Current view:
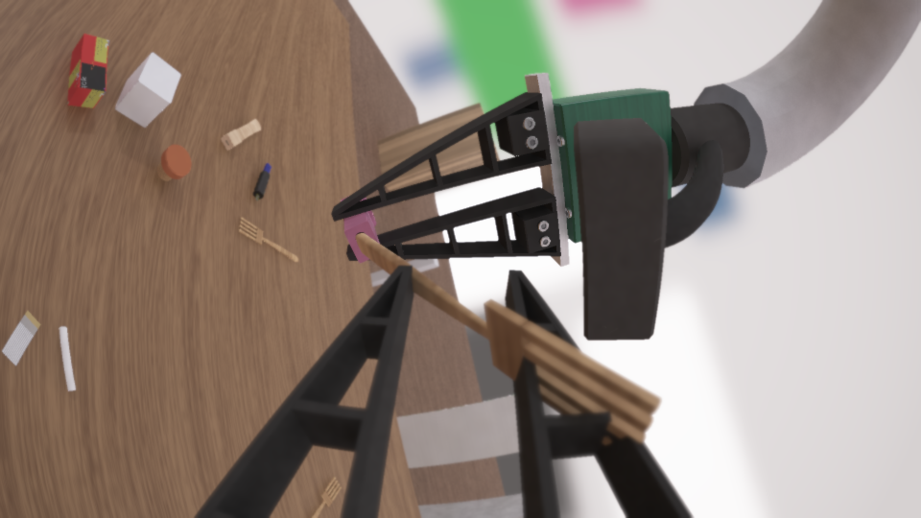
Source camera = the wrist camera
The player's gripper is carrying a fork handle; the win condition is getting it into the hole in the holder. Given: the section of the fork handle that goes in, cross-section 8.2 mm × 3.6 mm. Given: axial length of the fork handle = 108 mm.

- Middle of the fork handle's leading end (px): (359, 240)
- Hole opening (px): (363, 242)
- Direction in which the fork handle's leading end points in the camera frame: [-0.62, -0.32, 0.72]
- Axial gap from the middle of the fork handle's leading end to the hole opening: 8.6 mm
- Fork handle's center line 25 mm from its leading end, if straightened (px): (364, 269)
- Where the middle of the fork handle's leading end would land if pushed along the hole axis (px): (357, 232)
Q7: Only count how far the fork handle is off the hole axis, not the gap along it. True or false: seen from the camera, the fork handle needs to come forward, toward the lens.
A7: False
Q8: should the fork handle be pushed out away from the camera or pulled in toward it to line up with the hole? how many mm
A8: pushed out away from the camera, 4.5 mm
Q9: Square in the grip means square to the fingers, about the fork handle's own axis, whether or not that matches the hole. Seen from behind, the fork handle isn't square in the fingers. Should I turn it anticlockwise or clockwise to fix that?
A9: clockwise
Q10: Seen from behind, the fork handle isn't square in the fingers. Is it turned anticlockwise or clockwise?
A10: anticlockwise
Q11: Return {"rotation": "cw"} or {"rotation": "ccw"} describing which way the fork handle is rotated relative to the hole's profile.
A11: {"rotation": "cw"}
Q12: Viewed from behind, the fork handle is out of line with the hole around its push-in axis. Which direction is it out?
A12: Clockwise
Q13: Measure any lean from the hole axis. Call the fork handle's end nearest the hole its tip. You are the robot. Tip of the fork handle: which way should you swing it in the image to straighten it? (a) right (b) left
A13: a
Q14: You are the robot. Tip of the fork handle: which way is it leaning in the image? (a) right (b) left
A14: b
